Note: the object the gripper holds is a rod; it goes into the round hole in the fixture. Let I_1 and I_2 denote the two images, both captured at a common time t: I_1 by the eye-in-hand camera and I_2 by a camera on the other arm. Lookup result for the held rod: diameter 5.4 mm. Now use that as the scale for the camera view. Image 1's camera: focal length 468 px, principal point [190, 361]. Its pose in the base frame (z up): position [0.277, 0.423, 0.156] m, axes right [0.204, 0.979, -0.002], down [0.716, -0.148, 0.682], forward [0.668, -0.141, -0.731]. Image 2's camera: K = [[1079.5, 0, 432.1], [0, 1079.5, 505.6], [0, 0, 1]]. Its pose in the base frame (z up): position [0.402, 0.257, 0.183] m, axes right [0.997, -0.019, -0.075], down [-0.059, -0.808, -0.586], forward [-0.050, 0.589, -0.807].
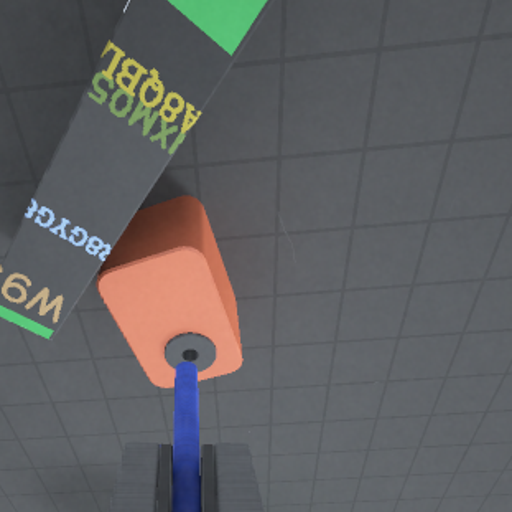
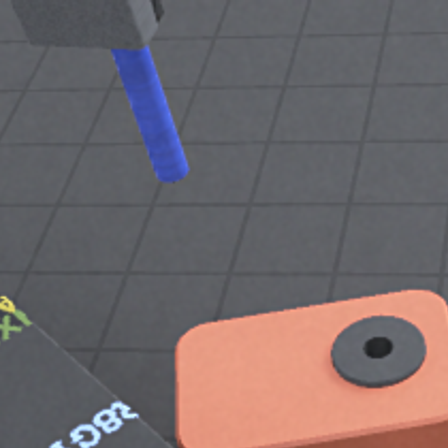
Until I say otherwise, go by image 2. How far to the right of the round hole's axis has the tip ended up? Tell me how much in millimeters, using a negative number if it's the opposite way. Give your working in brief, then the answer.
Tip at [172, 173], round hole at [378, 347]
Gap along the axis ≈ 38.0 mm
Pushed straight in, it lands at [225, 338]
Its miss has a component of 145.6 px to the left
Scale that way ≈ 5.26 px/mm
Offset = 145.6 / 5.26 = 27.7 mm
=> -27.7
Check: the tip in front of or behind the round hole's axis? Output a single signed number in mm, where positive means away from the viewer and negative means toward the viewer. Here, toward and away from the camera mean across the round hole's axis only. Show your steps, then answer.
Image 2: tip at [172, 173], round hole at [378, 347]
Image 1: tip at [186, 369], round hole at [190, 355]
Let g be the gap along the axis, d the offset away from image 2's camera, and s the offset to the right in image 2
s ≈ -27.7 mm
In image 2 it looks 33.2 mm out along the axis: 0.71 g + 0.7 d + 0.07 s = 33.2
In image 1 it looks 3.3 mm out along the axis: 0.67 g - 0.31 d + 0.67 s = 3.3
Solving: g = 38.0 mm, d = 11.6 mm
=> 11.6
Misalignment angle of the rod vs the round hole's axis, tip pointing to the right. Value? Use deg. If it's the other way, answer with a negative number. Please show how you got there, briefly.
Tip at [172, 173]
20 mm back along its center line: [133, 60]
If it were straight, that would be at [136, 61]
The difference has a component of 2.9 px to the left
At about 6.76 px/mm, that's 2.9 / 6.76 = 0.4 mm
Its back end leans asin(0.4 / 20) = 1° that way, so its tip points to the right
=> 1
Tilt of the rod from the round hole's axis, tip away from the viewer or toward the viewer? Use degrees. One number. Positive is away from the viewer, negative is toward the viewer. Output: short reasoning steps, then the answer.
If it were straight, the rod would be seen about 56° from end-on
It's seen about 57° from end-on
Its back end leans 57 - 56 = 1° away from the viewer, so its tip points toward the viewer
=> -1
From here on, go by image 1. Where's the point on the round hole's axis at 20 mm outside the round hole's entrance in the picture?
[190, 398]
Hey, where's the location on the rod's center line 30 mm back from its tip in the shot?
[186, 474]
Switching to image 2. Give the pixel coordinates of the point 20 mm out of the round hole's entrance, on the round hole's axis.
[364, 266]
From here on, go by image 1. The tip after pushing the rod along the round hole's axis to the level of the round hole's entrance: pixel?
[187, 281]
